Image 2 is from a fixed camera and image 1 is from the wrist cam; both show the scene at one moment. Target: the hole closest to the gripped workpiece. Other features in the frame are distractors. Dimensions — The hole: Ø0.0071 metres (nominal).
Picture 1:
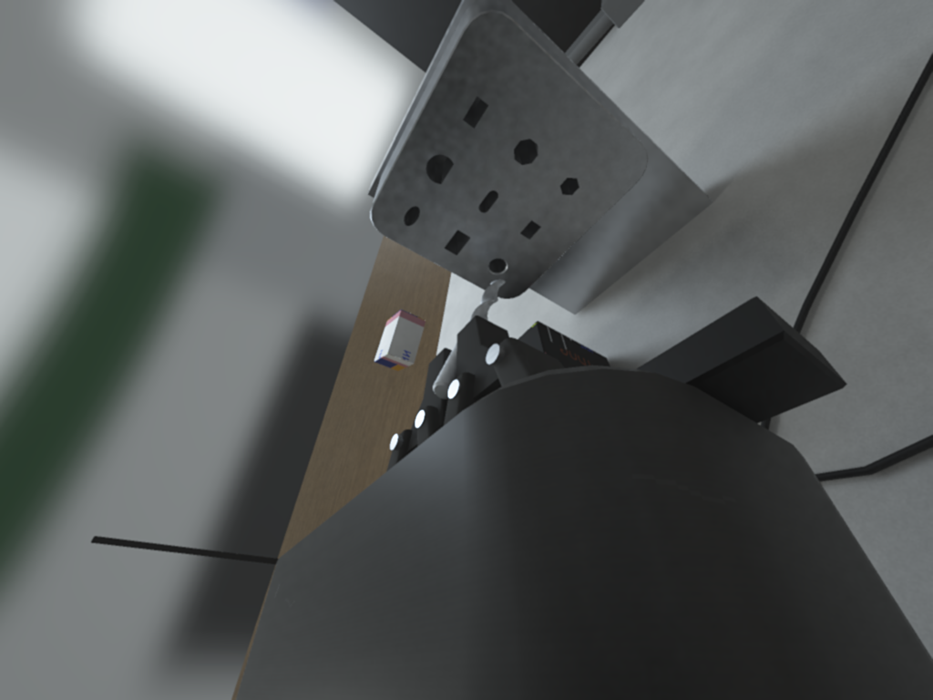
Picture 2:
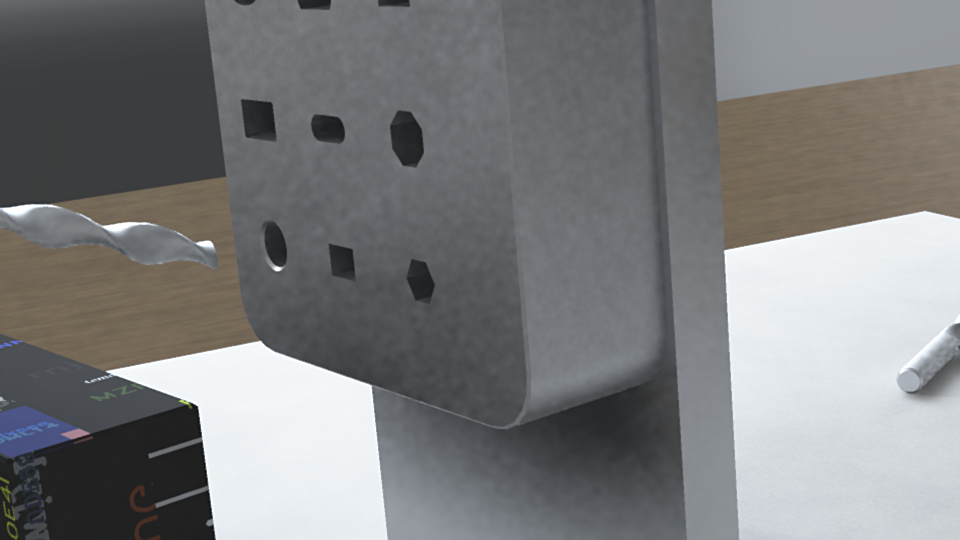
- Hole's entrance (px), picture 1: (497, 266)
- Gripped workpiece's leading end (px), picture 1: (497, 283)
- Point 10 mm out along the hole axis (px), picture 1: (499, 282)
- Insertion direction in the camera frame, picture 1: [-0.01, -0.75, 0.66]
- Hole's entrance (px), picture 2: (273, 245)
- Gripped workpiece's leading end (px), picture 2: (211, 255)
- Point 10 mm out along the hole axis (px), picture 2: (216, 258)
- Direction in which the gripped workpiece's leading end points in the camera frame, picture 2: [0.77, 0.15, 0.62]
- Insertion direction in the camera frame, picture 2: [0.79, -0.21, 0.57]
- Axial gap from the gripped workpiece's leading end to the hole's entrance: 10.6 mm
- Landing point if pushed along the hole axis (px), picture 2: (272, 241)
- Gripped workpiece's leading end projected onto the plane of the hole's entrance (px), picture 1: (496, 266)
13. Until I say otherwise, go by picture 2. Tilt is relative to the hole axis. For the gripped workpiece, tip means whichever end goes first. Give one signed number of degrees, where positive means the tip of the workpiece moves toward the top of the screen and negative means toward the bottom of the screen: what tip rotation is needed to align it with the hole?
20.0
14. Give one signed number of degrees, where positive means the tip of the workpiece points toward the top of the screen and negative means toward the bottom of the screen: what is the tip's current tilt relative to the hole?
-20.0
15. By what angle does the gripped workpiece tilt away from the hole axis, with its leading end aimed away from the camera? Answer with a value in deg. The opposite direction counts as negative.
+4.6
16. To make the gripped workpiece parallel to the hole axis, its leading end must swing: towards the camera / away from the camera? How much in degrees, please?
Towards, 4.6°
